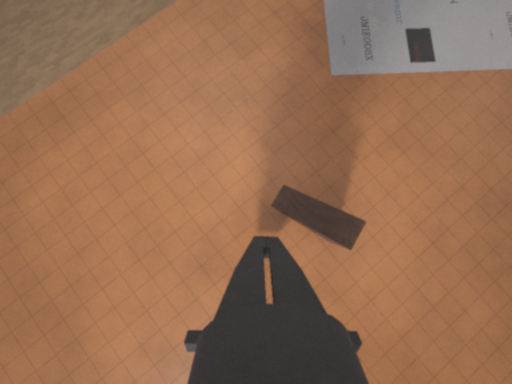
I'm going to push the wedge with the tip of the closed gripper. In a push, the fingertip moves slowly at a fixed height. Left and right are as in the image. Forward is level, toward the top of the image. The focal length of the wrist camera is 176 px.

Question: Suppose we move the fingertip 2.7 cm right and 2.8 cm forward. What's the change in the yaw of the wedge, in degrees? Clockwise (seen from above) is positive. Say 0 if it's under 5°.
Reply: 29

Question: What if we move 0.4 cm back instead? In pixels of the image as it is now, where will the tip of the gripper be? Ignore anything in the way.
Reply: (265, 245)

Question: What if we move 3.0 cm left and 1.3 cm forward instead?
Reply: (232, 225)
